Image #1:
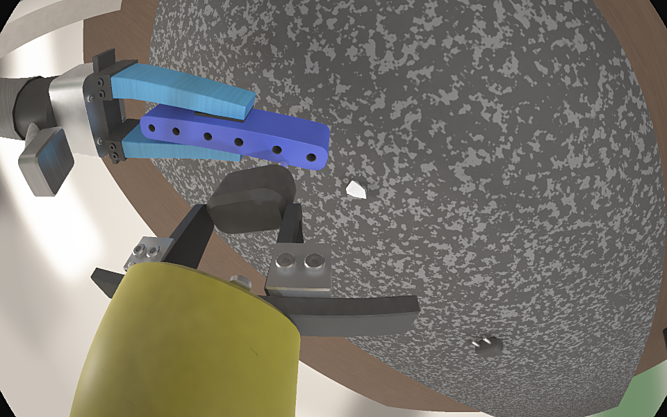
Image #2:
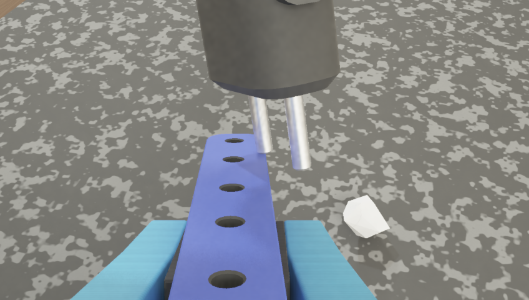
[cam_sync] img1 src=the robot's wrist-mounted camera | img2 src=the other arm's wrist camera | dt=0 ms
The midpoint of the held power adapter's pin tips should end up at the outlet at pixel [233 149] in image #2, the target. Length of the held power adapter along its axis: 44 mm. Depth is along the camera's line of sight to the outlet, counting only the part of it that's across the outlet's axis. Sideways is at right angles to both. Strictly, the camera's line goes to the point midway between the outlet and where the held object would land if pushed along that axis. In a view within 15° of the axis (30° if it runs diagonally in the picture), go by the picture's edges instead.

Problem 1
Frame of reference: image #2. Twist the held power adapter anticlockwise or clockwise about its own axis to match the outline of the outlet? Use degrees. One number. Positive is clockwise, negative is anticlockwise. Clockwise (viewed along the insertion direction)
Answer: 25
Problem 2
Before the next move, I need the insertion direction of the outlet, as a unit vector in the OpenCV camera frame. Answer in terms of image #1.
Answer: [0.02, -0.73, 0.68]
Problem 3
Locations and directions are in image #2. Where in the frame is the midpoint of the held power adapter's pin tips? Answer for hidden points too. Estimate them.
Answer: (282, 159)
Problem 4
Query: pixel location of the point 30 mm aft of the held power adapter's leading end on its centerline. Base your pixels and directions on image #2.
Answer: (265, 37)
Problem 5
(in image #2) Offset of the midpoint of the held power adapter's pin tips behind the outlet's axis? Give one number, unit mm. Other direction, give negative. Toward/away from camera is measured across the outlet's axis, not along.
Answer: -12.7
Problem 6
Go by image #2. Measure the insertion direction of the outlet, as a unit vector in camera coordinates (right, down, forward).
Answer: [0.00, 0.96, 0.26]
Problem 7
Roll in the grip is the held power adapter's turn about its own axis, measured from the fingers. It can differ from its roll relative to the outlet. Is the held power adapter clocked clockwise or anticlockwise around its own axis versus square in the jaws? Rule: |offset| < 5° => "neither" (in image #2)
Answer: Anticlockwise
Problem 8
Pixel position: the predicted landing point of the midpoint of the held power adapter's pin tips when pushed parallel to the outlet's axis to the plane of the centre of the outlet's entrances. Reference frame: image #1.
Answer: (268, 166)
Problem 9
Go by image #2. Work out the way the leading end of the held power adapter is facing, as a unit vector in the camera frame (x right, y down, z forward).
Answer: [0.14, 0.95, 0.29]
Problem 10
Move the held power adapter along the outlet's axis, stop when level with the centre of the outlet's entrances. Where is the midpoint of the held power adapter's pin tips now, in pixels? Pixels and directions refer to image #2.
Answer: (282, 162)
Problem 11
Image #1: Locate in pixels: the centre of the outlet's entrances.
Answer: (294, 153)
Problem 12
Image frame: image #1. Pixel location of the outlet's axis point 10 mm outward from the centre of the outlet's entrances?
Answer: (291, 164)
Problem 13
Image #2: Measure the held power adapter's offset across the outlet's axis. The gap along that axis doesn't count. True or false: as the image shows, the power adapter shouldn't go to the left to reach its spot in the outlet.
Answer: False
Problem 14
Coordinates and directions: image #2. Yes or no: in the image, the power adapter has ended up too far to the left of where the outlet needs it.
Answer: No
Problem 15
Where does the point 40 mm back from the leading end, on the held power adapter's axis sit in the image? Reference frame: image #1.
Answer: (247, 211)
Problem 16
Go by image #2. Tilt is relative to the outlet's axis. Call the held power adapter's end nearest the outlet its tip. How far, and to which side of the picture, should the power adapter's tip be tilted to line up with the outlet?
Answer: 8° to the left
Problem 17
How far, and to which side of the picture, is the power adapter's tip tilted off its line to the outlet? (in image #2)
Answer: 8° to the right
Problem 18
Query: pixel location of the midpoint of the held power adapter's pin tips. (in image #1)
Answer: (268, 167)
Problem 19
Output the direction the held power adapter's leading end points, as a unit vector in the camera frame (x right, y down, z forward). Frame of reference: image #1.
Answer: [0.00, -0.62, 0.78]
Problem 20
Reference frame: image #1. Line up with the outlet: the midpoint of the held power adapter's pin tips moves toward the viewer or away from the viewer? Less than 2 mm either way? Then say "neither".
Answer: Toward
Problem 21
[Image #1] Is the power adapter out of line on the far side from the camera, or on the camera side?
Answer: On the far side from the camera, 13.8 mm.
